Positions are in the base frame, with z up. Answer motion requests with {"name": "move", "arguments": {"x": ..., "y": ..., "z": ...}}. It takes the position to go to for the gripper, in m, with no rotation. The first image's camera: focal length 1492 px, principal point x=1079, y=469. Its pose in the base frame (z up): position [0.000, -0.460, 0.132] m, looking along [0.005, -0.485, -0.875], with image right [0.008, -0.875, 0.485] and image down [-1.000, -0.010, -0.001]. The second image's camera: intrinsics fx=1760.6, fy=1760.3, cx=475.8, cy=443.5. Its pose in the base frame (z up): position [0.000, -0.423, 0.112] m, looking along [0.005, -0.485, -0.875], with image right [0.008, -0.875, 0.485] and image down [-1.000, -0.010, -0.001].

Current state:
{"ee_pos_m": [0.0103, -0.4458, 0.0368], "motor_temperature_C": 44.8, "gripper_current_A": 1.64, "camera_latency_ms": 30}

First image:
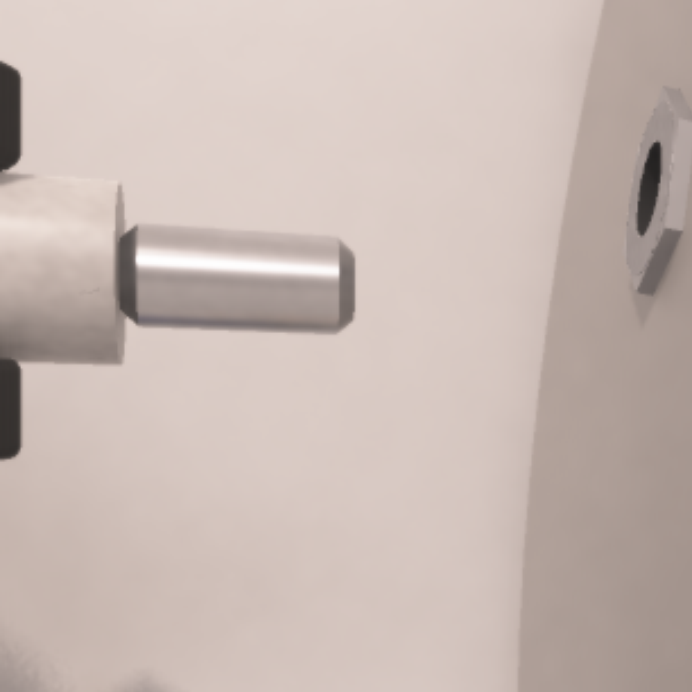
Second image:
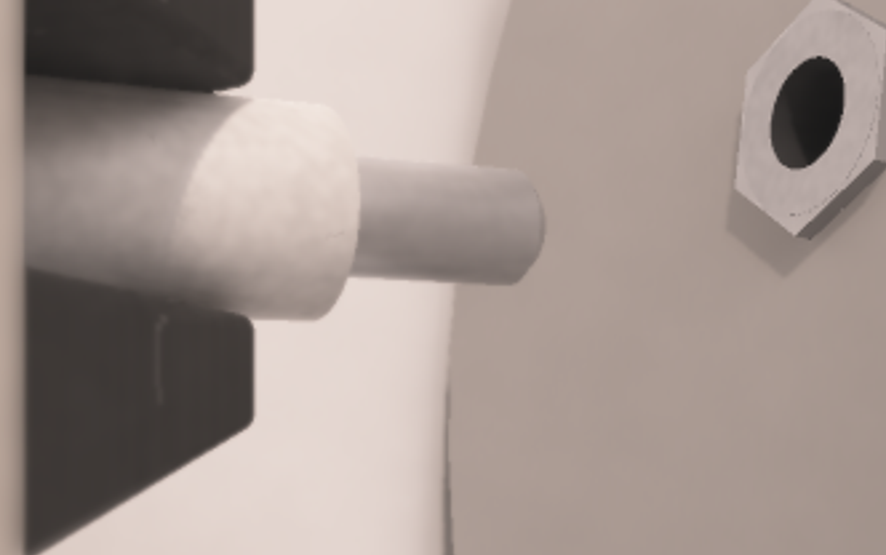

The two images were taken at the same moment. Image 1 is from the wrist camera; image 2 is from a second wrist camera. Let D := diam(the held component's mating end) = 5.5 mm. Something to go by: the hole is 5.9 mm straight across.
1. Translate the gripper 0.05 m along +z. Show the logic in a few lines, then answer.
Now at [0.0103, -0.4458, 0.0368]
Move by [0.0000, 0.0000, 0.0500]
x: 0.0103 + 0.0000 = 0.0103
y: -0.4458 + 0.0000 = -0.4458
z: 0.0368 + 0.0500 = 0.0868
So: {"name": "move", "arguments": {"x": 0.0103, "y": -0.4458, "z": 0.0868}}
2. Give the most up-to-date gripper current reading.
1.64 A
